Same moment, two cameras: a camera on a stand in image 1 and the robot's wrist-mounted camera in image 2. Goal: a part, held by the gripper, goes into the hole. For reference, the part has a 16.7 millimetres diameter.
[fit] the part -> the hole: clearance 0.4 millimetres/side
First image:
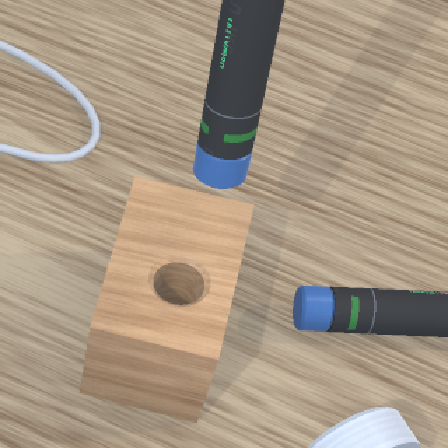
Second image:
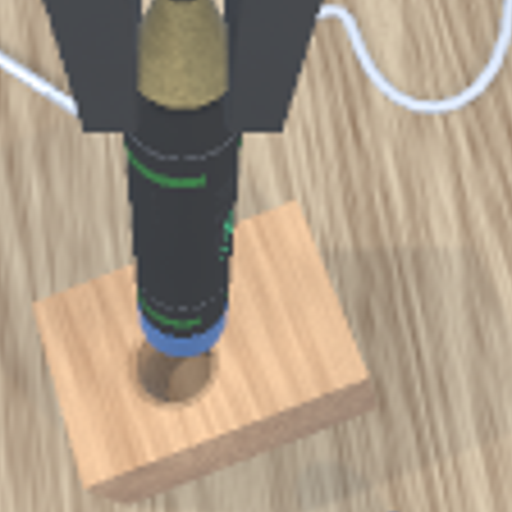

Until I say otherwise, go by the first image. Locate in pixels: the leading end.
(219, 173)
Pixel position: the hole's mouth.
(179, 280)
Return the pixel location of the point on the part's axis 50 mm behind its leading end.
(247, 27)
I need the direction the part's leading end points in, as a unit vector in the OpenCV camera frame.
[-0.05, 0.66, 0.75]
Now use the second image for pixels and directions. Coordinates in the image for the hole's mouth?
(172, 361)
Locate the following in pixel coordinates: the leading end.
(182, 315)
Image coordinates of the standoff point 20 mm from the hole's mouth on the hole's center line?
(154, 343)
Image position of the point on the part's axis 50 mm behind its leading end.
(182, 204)
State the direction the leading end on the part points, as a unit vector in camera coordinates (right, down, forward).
[0.00, 0.55, 0.84]
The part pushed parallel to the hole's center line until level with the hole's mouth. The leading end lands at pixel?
(219, 360)
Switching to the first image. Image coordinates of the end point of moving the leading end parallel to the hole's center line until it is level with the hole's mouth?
(195, 259)
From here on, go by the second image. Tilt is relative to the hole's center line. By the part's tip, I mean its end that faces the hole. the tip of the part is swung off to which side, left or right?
left
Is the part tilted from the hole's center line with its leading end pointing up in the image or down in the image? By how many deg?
down, 7°
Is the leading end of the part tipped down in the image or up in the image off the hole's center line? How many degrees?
down, 7°
